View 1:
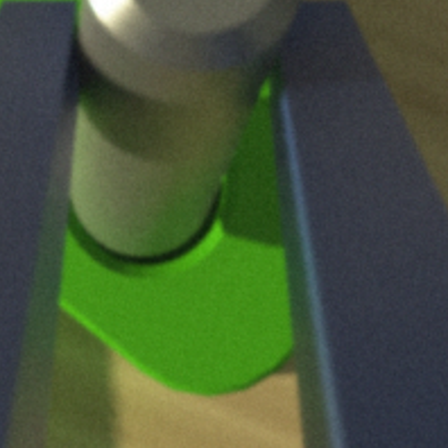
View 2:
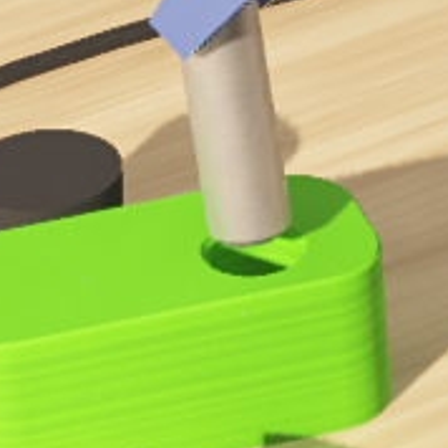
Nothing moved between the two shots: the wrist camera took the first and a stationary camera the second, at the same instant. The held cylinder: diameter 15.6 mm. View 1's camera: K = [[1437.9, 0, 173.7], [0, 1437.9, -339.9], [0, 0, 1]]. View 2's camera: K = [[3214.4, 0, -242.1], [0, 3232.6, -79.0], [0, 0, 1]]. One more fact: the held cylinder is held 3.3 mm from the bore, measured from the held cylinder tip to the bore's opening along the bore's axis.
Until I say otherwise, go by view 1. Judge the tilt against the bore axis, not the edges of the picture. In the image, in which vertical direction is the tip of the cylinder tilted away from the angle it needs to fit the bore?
Down
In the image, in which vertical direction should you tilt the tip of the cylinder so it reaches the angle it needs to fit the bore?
Up
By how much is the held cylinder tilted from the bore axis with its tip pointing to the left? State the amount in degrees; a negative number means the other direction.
4.5
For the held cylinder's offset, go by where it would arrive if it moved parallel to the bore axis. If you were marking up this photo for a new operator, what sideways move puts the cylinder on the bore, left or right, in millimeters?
Right, 1 mm
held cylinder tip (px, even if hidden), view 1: (141, 183)
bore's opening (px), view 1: (147, 180)
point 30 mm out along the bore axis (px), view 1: (142, 156)
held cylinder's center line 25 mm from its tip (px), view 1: (156, 119)
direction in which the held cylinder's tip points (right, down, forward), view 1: [-0.08, 0.54, 0.84]
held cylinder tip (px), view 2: (252, 234)
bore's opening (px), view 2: (253, 247)
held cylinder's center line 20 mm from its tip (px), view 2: (235, 134)
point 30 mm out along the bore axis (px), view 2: (241, 107)
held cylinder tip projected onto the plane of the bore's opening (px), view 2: (253, 250)
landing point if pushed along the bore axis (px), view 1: (141, 185)
